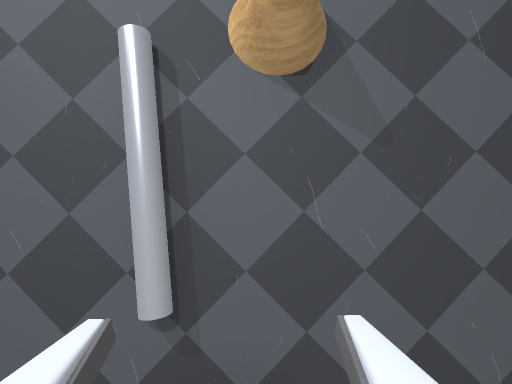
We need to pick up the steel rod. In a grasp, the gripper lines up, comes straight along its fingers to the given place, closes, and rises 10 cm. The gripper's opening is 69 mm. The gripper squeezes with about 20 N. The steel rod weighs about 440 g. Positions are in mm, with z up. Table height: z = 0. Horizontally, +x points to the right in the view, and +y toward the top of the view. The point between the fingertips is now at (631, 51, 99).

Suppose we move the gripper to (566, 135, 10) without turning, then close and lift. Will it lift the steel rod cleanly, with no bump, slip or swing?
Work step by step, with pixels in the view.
Open fingertips: (86, 137) and (194, 135)
Their height above the table: 10 mm
Way in: clear.
The fingers overlap it by 13 mm from their tips.
Width at the pads: 20 mm
Once gripped, the pads press on it about 10° from head-on.
Weight: about 440 g
Center of mass: (144, 169)
The pads can hold that.
Answer: Yes
